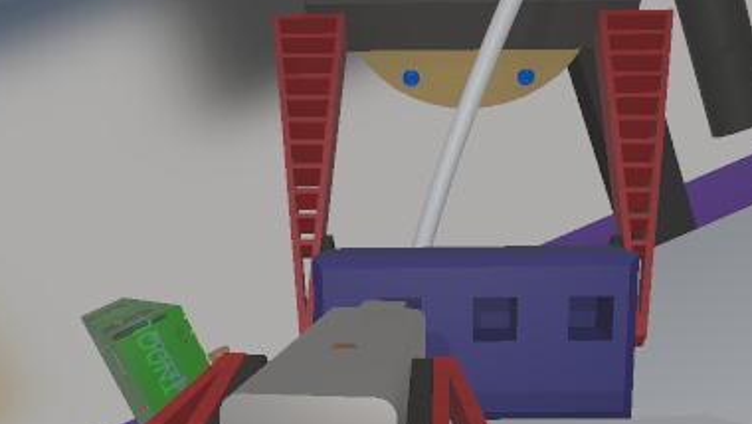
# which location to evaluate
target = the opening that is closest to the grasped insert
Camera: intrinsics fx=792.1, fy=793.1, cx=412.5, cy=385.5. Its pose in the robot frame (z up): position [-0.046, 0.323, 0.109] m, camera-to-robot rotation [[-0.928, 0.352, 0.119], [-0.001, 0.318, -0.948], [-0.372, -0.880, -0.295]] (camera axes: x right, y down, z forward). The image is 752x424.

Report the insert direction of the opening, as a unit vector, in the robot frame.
[0.00, -0.99, -0.10]
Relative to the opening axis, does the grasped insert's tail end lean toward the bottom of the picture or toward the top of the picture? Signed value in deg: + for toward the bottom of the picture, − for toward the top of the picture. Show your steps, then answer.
Tip at [385, 320]
50 mm back along its center line: [346, 385]
If it were straight, that would be at [355, 384]
The difference has a component of 1.1 px toward the bottom of the picture
At about 8.26 px/mm, that's 1.1 / 8.26 = 0.1 mm
Its tail end leans asin(0.1 / 50) = 0° that way
Final answer: 0
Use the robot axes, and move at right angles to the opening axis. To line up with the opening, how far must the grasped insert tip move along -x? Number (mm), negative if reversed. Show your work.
Move right ≈ 2.1 mm, along [-0.93, 0.04, -0.37]
Move toward the bottom of the picture ≈ 1.2 mm, along [0.37, 0.09, -0.92]
x: 2.1 × -0.93 + 1.2 × 0.37 = -1.5 mm
Final answer: +1.5
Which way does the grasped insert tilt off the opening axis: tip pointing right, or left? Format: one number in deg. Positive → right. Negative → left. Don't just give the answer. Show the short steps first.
Tip at [385, 320]
50 mm back along its center line: [346, 385]
If it were straight, that would be at [355, 384]
The difference has a component of 9.3 px left
At about 8.44 px/mm, that's 9.3 / 8.44 = 1.1 mm
Its tail end leans asin(1.1 / 50) = 1° that way, so its tip points right
Final answer: +1
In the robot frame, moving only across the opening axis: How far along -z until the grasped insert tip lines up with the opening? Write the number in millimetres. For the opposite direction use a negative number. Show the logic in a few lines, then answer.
Move right ≈ 2.1 mm, along [-0.93, 0.04, -0.37]
Move toward the bottom of the picture ≈ 1.2 mm, along [0.37, 0.09, -0.92]
z: 2.1 × -0.37 + 1.2 × -0.92 = -1.9 mm
Final answer: +1.9
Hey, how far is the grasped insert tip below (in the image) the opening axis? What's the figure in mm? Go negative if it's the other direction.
-1.2
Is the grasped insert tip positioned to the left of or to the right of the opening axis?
left
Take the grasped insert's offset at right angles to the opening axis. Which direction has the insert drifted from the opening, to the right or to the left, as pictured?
It has drifted to the left.
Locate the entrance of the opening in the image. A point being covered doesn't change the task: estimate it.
[399, 320]
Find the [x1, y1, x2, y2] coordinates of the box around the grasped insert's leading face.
[365, 299, 406, 341]
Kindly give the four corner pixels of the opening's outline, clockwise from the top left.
[377, 298], [421, 298], [422, 341], [378, 342]
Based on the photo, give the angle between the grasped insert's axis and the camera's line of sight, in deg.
10
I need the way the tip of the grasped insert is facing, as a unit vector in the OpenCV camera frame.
[0.06, -0.23, 0.97]
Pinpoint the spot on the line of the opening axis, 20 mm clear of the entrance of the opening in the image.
[393, 338]
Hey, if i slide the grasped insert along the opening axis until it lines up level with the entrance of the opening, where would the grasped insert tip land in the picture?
[389, 313]
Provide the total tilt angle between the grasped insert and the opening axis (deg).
1
